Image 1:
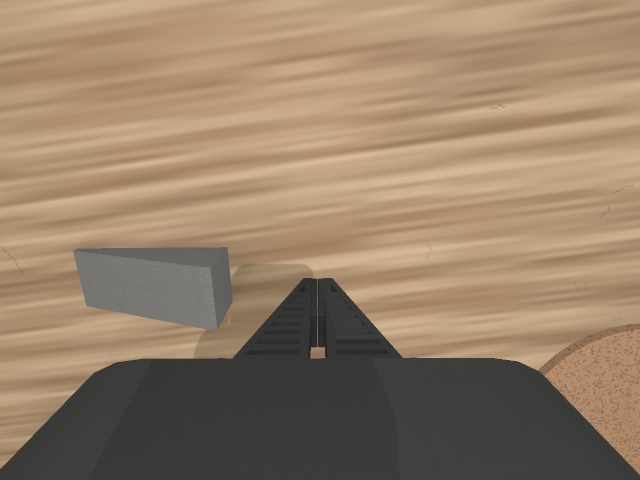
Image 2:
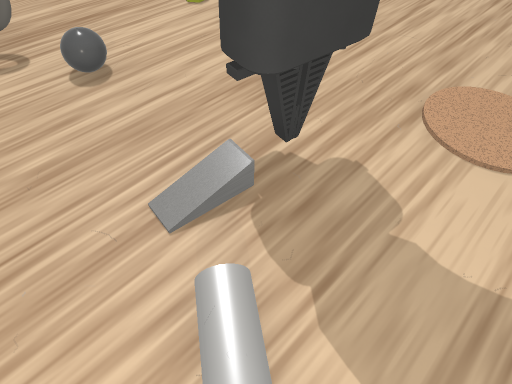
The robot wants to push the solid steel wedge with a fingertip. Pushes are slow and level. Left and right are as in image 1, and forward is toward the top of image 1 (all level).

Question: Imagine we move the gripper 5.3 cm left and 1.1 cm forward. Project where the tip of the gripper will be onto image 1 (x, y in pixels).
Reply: (176, 264)

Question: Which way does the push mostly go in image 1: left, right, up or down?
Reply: left

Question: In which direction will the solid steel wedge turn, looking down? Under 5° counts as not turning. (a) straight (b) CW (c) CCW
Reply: c

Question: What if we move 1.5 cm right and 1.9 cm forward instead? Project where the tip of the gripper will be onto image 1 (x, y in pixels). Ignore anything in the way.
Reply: (358, 244)
